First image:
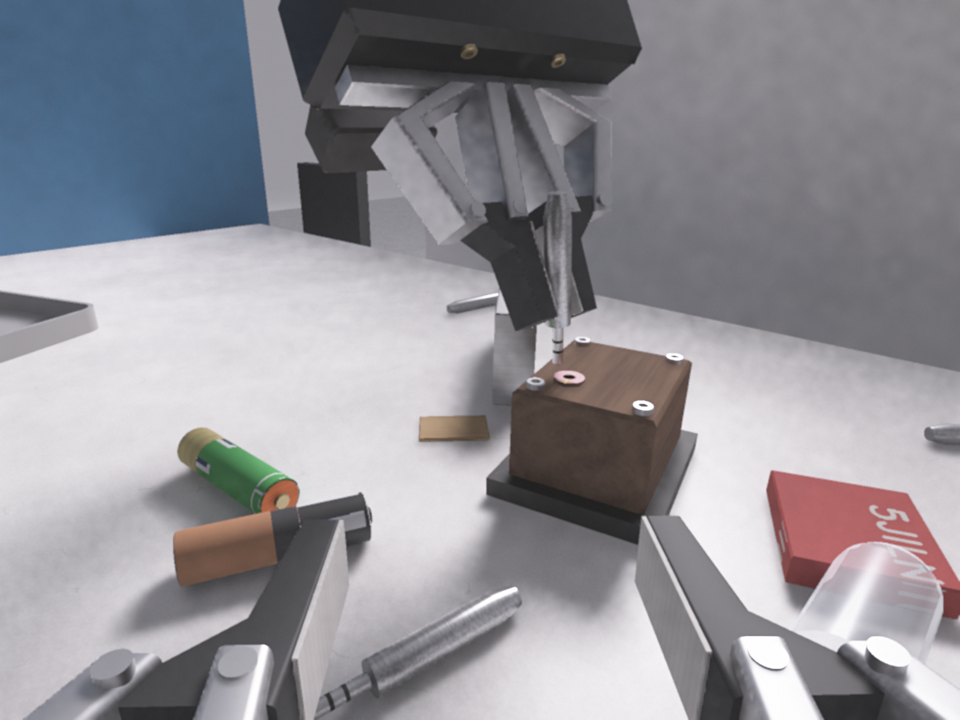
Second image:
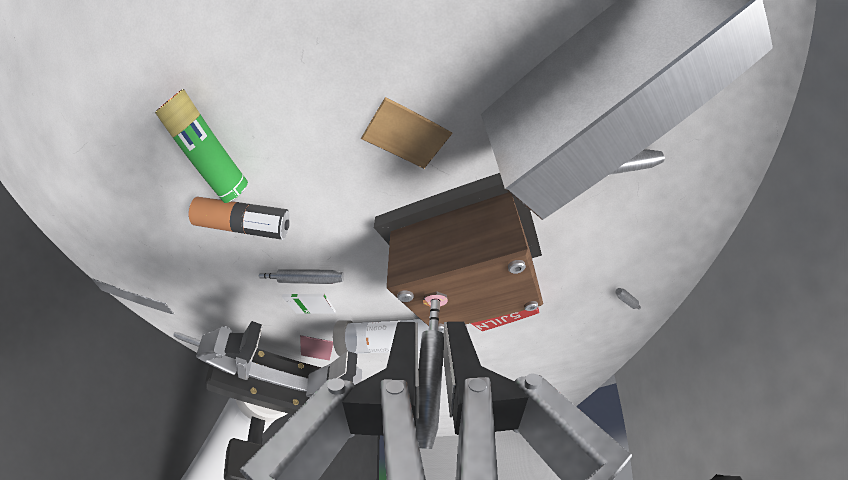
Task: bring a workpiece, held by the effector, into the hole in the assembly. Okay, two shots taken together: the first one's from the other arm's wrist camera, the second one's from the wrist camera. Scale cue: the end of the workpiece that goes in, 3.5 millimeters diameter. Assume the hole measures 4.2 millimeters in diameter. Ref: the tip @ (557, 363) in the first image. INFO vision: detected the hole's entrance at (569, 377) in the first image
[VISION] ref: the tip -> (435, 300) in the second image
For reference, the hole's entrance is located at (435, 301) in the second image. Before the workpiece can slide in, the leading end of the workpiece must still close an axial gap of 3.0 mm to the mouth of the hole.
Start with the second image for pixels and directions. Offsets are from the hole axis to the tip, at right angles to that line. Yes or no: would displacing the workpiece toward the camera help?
No
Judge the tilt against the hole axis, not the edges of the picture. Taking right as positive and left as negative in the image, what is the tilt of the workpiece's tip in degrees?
5.5°
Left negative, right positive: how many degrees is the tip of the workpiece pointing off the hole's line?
5.5°
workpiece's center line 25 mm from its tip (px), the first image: (557, 290)
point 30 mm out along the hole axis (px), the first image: (576, 286)
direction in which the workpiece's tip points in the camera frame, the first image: [0.06, 0.90, 0.43]
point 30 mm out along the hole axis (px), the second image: (437, 373)
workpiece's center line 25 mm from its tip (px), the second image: (430, 363)
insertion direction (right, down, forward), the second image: [-0.01, -0.76, 0.65]
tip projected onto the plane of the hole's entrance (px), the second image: (435, 294)
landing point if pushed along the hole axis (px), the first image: (557, 371)
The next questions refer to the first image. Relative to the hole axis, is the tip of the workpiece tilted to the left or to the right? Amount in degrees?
right, 3.7°
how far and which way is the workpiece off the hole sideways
4.0 mm left
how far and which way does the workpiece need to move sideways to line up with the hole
4.0 mm right
